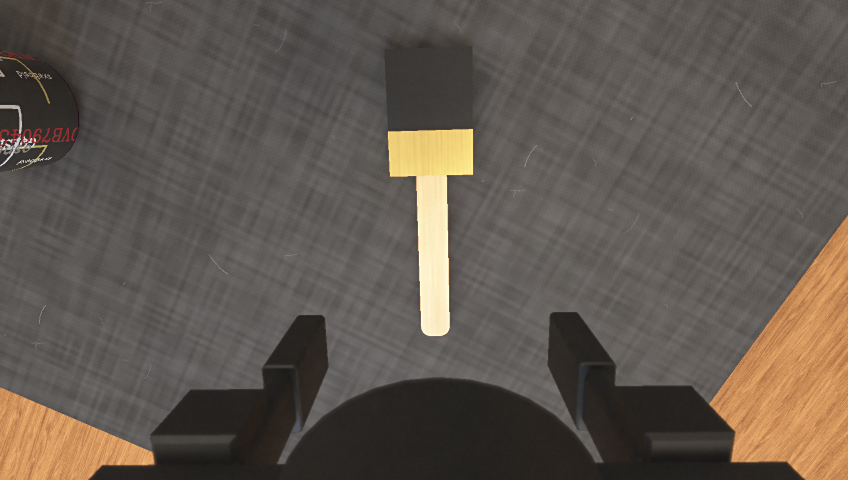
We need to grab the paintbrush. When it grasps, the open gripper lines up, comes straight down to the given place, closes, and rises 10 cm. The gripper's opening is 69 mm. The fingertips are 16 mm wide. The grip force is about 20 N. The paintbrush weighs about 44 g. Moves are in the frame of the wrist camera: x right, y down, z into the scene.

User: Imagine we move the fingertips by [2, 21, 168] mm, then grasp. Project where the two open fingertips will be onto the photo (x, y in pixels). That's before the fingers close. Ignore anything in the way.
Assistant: [381, 321] and [487, 320]

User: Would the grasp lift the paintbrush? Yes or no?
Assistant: Yes

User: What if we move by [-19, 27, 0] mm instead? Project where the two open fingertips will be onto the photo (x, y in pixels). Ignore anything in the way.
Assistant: [267, 428] and [487, 426]

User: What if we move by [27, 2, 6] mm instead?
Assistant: [414, 343] and [627, 341]
